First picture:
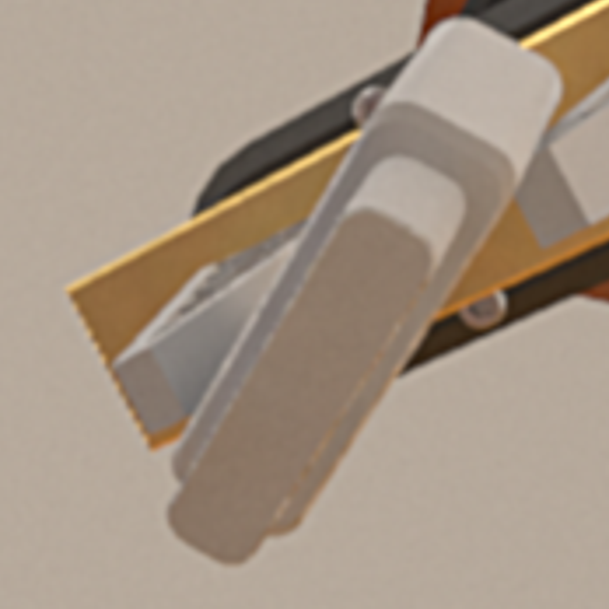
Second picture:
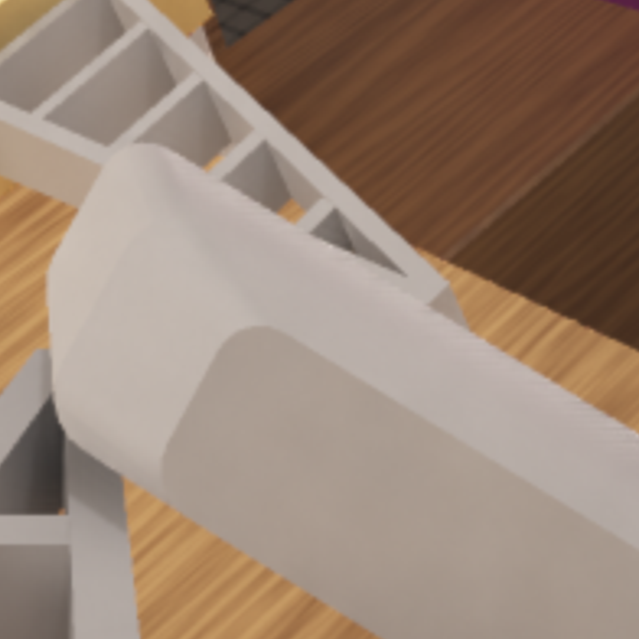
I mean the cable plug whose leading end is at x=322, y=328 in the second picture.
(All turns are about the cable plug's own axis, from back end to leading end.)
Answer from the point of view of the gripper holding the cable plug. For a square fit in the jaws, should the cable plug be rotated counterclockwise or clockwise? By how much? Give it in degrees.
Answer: counterclockwise, 31°
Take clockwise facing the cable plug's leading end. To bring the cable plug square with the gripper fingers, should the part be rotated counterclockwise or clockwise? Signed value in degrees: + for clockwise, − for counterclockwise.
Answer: 31
